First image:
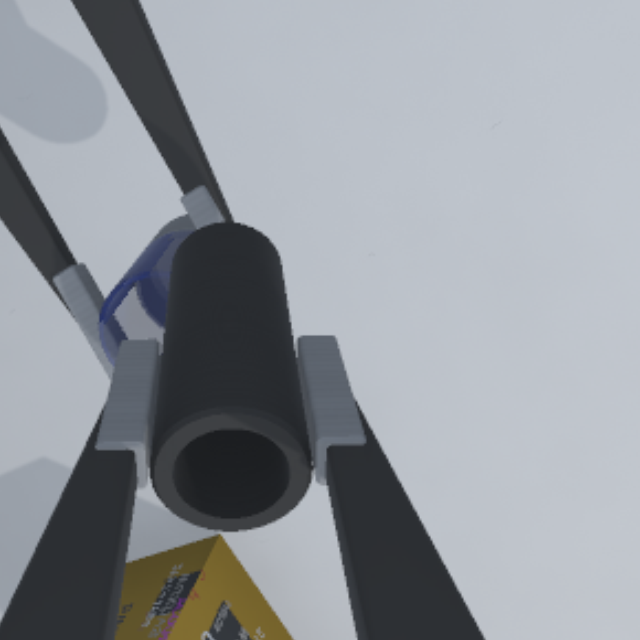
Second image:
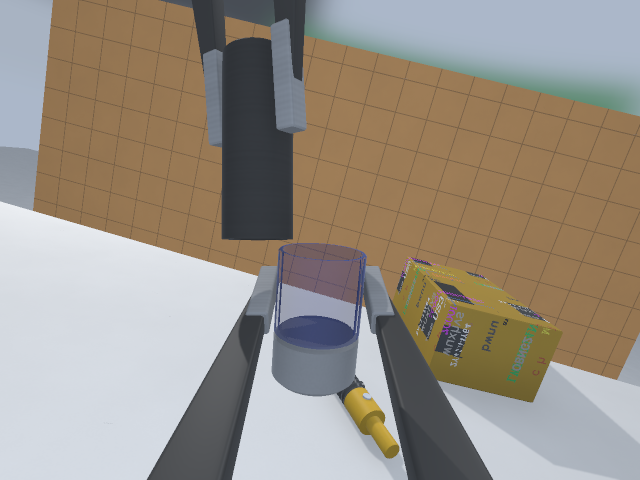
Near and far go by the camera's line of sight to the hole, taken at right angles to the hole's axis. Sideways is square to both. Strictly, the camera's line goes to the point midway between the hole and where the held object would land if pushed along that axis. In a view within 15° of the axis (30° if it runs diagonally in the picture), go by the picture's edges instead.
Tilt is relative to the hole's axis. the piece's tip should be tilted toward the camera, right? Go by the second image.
no
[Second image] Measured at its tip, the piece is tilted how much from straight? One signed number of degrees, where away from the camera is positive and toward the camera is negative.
-11.7°
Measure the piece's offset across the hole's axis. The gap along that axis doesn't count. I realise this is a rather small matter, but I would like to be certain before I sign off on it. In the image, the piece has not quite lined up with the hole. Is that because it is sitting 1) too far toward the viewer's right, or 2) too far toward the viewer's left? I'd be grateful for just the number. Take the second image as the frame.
2
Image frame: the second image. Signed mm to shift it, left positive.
-20.8 mm
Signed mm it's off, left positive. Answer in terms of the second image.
20.8 mm
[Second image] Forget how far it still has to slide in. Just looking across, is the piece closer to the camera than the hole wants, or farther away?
closer
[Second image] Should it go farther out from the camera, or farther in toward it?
Farther out from the camera, 4.7 mm.
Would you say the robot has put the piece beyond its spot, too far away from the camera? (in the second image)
No
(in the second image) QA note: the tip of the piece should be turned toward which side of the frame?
Left
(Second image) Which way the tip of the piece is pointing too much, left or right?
It points too much to the right.
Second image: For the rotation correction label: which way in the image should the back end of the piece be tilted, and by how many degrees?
Right, 3.8°
